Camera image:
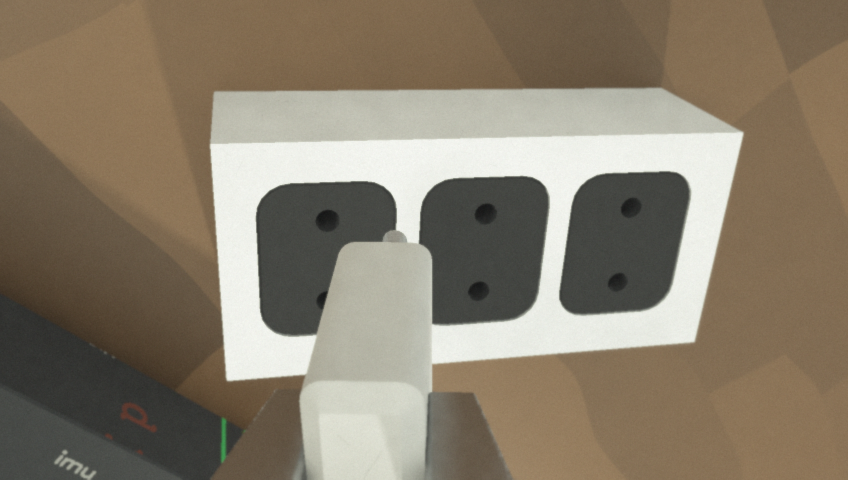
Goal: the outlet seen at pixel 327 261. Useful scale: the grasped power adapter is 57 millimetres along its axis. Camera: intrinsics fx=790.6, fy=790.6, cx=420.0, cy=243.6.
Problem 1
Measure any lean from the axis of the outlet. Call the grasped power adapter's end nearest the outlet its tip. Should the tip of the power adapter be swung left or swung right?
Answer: It should be swung left.
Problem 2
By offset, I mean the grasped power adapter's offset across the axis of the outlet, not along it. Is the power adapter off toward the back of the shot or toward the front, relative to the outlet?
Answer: Toward the front
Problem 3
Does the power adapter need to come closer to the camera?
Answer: No.
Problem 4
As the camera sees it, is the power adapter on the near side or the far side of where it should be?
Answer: the near side
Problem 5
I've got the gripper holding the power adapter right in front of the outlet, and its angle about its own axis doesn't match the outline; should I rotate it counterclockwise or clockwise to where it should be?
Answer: Rotate it 3° clockwise.
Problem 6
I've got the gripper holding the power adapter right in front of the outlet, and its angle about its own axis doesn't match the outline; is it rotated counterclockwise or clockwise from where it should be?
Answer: It's rotated 3° counterclockwise from where it should be.
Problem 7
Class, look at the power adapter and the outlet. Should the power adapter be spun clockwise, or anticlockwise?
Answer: clockwise
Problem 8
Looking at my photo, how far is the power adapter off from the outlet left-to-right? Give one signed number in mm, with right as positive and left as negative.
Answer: +11.4 mm
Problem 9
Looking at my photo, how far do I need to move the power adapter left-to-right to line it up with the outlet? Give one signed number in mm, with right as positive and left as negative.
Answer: -11.4 mm
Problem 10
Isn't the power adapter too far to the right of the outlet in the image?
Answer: Yes
